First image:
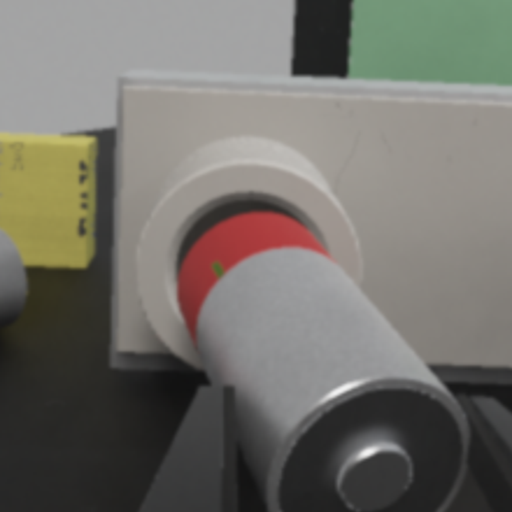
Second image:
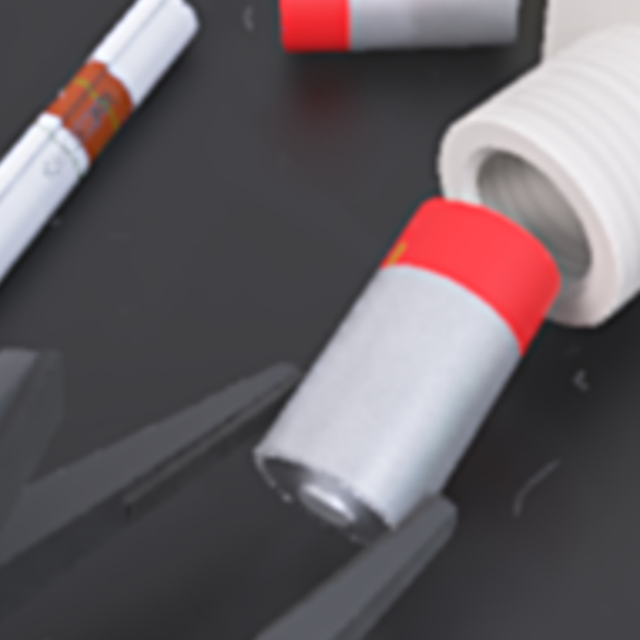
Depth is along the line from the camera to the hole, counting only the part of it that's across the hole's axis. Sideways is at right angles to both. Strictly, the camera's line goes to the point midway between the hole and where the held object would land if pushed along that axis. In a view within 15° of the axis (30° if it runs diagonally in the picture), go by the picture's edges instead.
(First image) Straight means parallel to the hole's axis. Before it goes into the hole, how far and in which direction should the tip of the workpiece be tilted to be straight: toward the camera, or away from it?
11.8° away from the camera
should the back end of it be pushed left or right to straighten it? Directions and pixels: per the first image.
left
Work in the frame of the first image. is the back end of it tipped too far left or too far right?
right
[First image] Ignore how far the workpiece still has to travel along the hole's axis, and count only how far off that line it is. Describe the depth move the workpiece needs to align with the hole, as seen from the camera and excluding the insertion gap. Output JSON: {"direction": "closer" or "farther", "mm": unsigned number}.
{"direction": "farther", "mm": 1.0}
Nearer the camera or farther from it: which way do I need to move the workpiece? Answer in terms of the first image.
Farther from it.
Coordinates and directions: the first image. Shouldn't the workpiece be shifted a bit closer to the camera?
No
